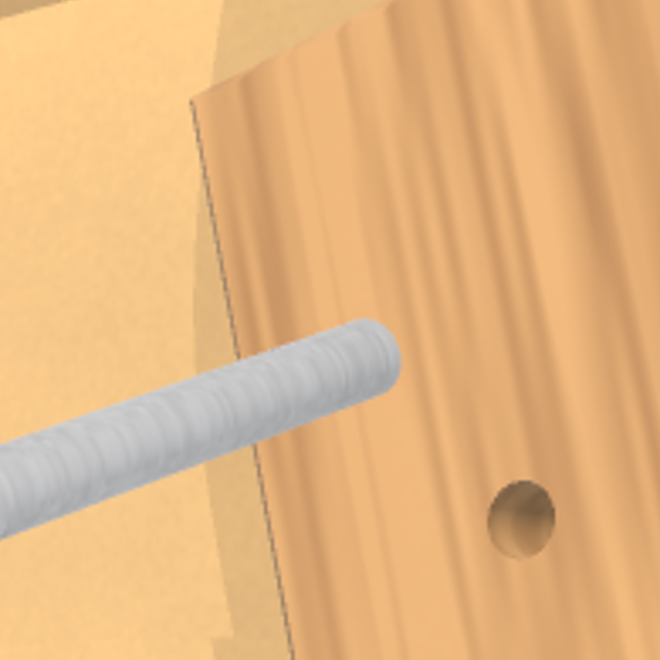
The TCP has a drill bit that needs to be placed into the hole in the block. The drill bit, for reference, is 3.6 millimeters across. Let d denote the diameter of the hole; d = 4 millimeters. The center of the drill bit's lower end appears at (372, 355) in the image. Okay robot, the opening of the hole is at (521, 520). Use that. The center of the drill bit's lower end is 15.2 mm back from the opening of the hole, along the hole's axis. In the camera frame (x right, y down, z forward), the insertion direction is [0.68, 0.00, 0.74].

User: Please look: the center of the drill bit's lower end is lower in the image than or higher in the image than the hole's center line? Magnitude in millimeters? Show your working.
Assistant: Leading end at (372, 355), hole at (521, 520)
Gap along the axis ≈ 15.2 mm
Pushed straight in, it lands at (549, 390)
Its miss has a component of 132.4 px up in the image
Scale that way ≈ 20.15 px/mm
Offset = 132.4 / 20.15 = 6.6 mm
Answer: higher, 6.6 mm

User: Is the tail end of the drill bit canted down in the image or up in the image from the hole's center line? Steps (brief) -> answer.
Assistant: Leading end at (372, 355)
20 mm back along its center line: (93, 458)
If it were straight, that would be at (90, 300)
The difference has a component of 154.9 px down in the image
At about 24.48 px/mm, that's 154.9 / 24.48 = 6.3 mm
Its tail end leans asin(6.3 / 20) = 18° that way, so its leading end points up in the image
Answer: down

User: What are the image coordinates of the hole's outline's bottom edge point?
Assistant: (513, 559)

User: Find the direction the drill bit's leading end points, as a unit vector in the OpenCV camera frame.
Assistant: [0.67, -0.32, 0.67]

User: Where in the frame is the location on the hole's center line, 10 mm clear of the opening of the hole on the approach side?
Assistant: (407, 504)

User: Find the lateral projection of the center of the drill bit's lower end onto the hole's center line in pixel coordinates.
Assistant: (343, 496)
